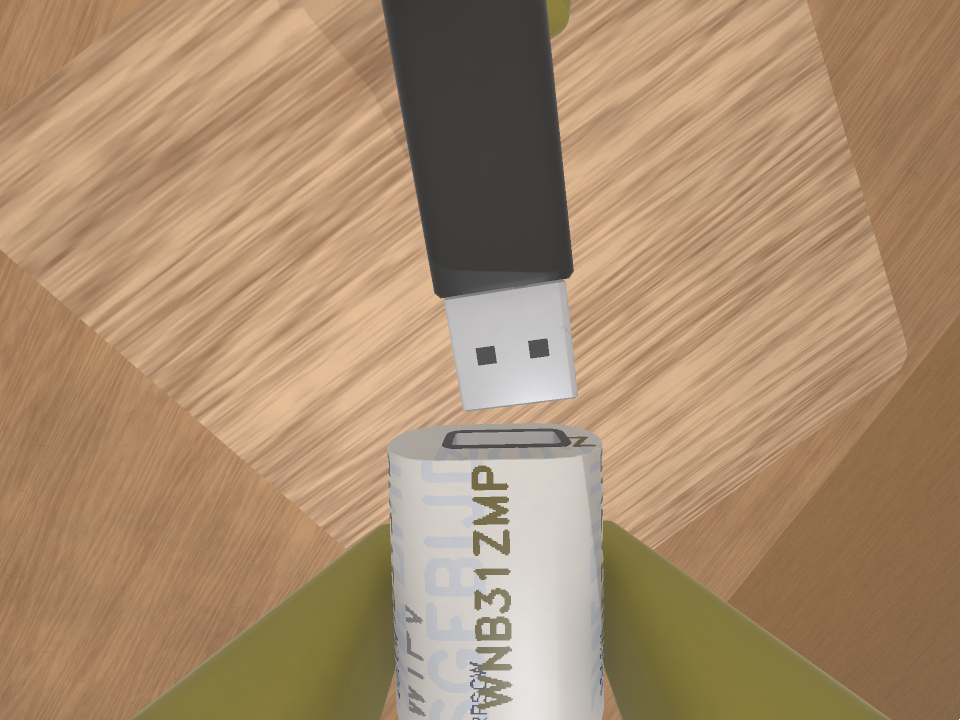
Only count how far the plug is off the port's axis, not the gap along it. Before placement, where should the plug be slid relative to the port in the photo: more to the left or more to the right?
It should be slid more to the left.

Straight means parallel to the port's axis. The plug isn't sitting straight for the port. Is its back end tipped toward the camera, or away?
Toward

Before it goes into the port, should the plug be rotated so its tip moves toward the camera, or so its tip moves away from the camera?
It should be rotated so its tip moves toward the camera.

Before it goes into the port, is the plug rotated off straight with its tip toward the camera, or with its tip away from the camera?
It's rotated with its tip away from the camera.

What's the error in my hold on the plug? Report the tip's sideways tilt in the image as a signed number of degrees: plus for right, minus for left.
7°

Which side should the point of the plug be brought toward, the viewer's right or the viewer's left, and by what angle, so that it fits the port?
The viewer's left, 7°

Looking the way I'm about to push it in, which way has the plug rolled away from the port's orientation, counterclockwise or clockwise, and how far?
Clockwise, 4°.

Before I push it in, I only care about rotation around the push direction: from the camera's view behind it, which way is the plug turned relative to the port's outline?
Clockwise

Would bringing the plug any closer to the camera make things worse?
Yes

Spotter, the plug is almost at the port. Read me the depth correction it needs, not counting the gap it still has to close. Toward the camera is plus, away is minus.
-3.3 mm
